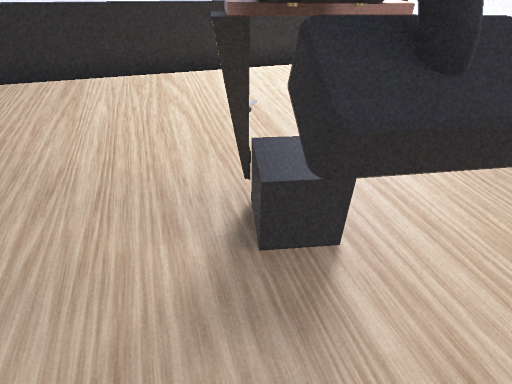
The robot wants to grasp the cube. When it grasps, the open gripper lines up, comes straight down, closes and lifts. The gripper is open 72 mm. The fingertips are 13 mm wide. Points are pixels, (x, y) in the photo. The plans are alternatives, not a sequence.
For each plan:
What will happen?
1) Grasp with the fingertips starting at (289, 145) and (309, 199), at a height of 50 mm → It's held firmly, and lifts cleanly.
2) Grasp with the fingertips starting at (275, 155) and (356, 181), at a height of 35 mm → It slips out as the fingers close.
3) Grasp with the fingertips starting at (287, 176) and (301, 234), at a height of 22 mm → It's held firmly, and lifts cleanly.
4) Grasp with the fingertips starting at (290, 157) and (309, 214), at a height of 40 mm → It's held firmly, and lifts cleanly.
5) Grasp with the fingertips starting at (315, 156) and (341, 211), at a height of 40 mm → It's held firmly, and lifts cleanly.
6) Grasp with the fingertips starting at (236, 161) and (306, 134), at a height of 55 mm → It slips out as the fingers close.
